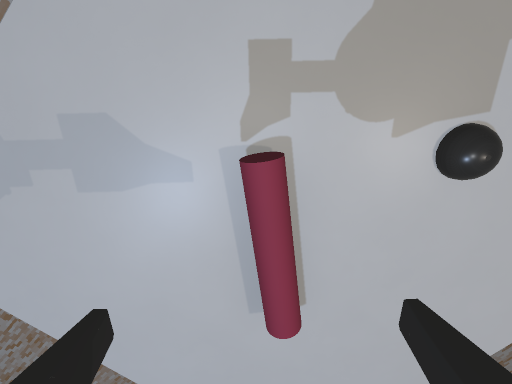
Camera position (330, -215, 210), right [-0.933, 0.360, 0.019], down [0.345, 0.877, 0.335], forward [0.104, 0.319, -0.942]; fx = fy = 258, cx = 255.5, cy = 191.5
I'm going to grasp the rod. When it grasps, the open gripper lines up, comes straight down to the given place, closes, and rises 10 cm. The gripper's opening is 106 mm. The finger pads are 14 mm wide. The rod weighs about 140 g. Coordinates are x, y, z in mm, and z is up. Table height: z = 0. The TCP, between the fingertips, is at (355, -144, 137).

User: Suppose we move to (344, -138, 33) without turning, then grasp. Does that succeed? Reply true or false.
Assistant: false

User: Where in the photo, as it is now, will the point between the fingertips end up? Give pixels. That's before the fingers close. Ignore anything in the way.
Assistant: (271, 208)

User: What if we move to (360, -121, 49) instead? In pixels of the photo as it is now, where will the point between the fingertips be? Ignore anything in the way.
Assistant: (260, 246)

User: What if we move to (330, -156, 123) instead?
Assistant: (304, 249)

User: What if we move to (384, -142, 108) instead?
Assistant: (202, 291)

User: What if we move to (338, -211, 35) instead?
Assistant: (241, 110)

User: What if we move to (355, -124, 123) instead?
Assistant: (273, 326)

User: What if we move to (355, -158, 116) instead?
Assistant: (244, 255)

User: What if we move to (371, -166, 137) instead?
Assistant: (190, 285)

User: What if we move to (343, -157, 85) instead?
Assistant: (266, 217)
